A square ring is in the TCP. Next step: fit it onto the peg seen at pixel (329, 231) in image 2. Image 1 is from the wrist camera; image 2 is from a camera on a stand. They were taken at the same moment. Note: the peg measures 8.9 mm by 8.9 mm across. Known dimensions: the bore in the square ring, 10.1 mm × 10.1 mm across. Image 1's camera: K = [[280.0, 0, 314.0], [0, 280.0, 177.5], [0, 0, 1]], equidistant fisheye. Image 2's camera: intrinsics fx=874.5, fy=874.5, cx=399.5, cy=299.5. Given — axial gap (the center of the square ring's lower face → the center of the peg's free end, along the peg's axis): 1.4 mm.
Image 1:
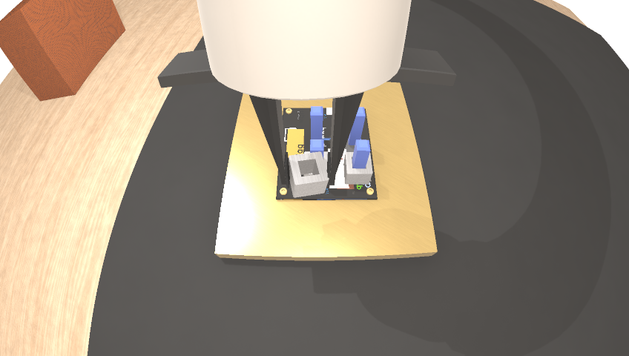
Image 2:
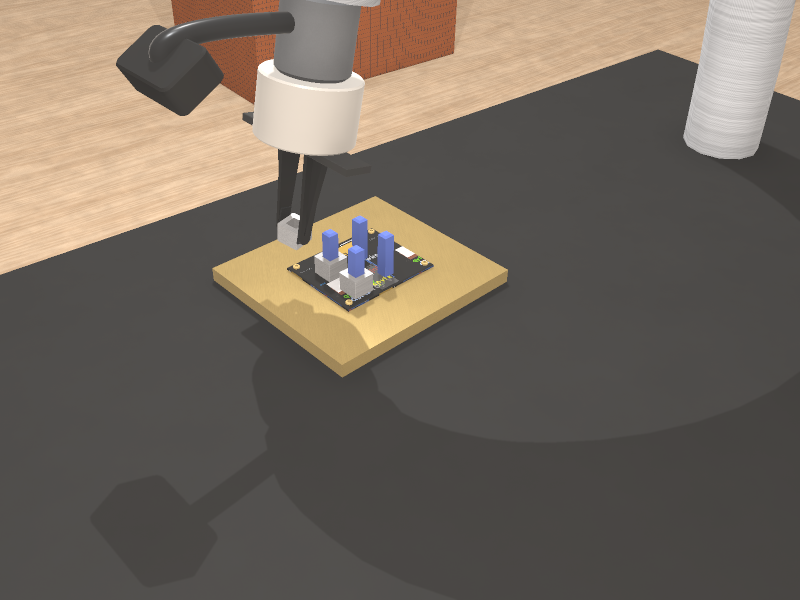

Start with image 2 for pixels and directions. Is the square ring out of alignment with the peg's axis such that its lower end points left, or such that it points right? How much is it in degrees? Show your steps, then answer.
Lower end at (294, 239)
10 mm back along its center line: (294, 229)
If it were straight, that would be at (294, 228)
The difference has a component of 0.9 px right
At about 1.34 px/mm, that's 0.9 / 1.34 = 0.7 mm
Its rear end leans asin(0.7 / 10) = 4° that way, so its lower end points left
Answer: Left, 4°
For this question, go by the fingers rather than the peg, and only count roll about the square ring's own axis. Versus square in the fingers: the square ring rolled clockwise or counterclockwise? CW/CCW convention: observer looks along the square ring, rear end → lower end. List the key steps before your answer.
Across its lower end, its midline runs from (285, 235) to (304, 245)
Square in the fingers, that would run from (287, 233) to (302, 246)
So it's rolled about 13° counterclockwise
Answer: Counterclockwise
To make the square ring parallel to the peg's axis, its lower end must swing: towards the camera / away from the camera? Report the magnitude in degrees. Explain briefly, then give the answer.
Lower end at (294, 239)
10 mm back along its center line: (294, 229)
If it were straight, that would be at (294, 228)
The difference has a component of 0.6 px towards the camera
At about 0.7 px/mm, that's 0.6 / 0.7 = 0.9 mm
Its rear end leans asin(0.9 / 10) = 5° that way, so its lower end points away from the camera
Answer: Towards, 5°
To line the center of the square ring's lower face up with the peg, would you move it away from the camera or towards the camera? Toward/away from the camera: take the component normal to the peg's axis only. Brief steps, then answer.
Image 2: lower end at (294, 239), peg at (329, 231)
Image 1: lower end at (305, 181), peg at (317, 143)
Let g be the gap along the axis, d the offset away from image 2's camera, and s the offset to the right in image 2
s ≈ -27.2 mm
In image 2 it looks -5.7 mm out along the axis: 0.85 g + 0.53 d + 0.01 s = -5.7
In image 1 it looks -6.3 mm across the axis (right is positive): -0.8 d + 0.6 s = -6.3
Solving: g = 1.4 mm, d = -12.5 mm
Answer: Away
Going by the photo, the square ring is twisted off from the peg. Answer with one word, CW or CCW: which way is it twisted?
CCW
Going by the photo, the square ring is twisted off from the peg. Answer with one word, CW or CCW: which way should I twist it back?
CW
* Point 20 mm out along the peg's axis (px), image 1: (317, 123)
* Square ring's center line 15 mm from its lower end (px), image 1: (308, 168)
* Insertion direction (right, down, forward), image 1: [0.00, 0.49, 0.87]
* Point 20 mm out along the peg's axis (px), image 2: (329, 209)
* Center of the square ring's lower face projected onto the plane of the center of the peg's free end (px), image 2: (294, 241)
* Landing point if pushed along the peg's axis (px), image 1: (306, 182)
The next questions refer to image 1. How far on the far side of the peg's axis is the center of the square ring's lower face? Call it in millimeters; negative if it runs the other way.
-29.0
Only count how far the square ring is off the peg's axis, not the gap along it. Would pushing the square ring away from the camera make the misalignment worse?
No
